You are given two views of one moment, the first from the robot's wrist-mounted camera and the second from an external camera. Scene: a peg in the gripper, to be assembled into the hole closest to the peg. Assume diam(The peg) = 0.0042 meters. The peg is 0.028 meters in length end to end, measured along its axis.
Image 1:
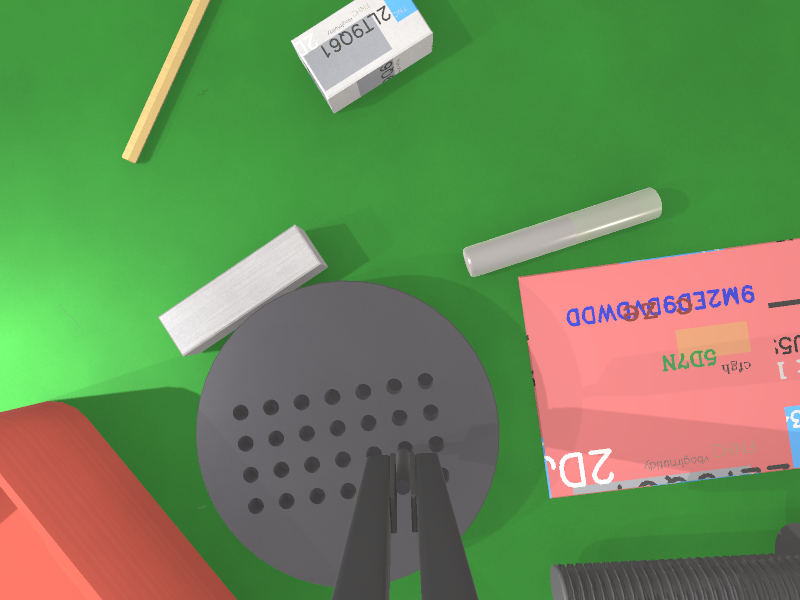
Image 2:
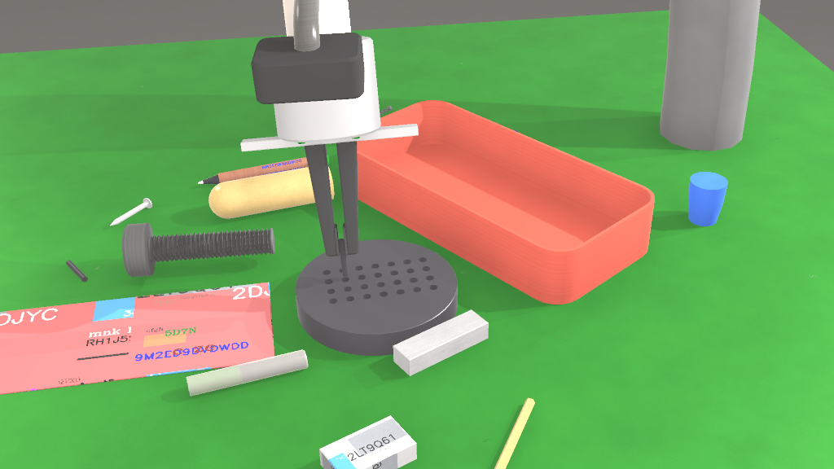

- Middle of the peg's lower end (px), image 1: (403, 454)
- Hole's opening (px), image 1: (405, 449)
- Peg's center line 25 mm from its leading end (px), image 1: (403, 482)
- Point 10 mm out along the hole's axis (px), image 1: (403, 458)
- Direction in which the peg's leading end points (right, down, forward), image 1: [-0.01, 0.00, 1.00]
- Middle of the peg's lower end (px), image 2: (345, 275)
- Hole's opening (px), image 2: (345, 279)
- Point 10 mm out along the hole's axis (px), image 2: (344, 267)
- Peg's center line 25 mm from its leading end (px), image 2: (341, 244)
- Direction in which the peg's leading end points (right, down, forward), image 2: [0.07, 0.85, 0.53]
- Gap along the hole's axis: 3.1 mm
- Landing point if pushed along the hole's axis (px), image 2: (345, 278)
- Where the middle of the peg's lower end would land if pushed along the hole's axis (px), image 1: (403, 451)
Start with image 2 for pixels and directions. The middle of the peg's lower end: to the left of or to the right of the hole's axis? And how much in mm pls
Right, 0.5 mm
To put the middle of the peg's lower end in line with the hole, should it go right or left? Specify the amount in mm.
Left, 0.5 mm
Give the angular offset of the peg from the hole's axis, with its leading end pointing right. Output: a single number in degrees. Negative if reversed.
3
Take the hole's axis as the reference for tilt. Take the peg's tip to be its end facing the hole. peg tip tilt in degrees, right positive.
3
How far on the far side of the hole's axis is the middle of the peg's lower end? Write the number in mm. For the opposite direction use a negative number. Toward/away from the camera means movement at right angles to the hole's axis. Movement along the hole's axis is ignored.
0.8
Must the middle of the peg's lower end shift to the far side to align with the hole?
No
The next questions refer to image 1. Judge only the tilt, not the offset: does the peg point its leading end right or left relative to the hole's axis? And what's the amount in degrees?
Left, 3°
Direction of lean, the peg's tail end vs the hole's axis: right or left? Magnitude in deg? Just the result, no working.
Right, 3°
